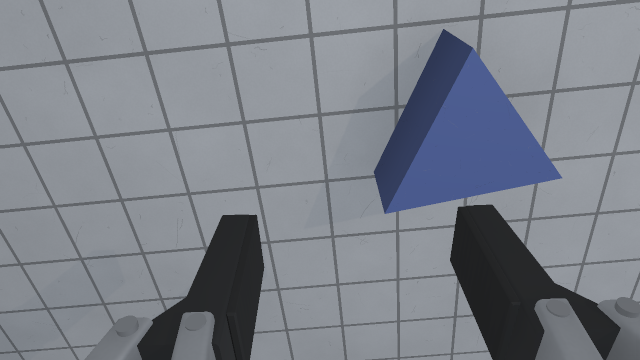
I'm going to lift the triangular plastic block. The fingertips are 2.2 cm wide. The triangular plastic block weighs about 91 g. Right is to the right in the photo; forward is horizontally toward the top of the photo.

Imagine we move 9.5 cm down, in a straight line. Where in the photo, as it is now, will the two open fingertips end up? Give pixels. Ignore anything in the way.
(281, 129) and (400, 124)

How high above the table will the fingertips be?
-0.9 cm

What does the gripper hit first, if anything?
The triangular plastic block
